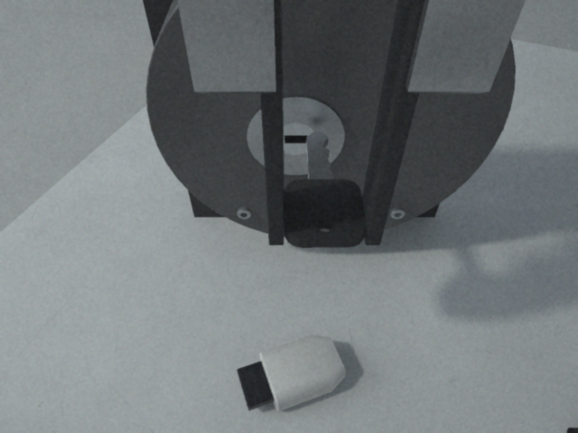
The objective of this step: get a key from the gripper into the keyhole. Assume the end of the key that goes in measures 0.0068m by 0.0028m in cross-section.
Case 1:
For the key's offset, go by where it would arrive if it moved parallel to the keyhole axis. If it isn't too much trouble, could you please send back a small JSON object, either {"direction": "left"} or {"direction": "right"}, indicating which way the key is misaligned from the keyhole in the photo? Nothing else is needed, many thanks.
{"direction": "right"}
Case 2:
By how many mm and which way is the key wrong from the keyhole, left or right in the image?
6.8 mm right
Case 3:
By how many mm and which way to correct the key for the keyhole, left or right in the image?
6.8 mm left
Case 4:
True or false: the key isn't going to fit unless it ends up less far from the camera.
False
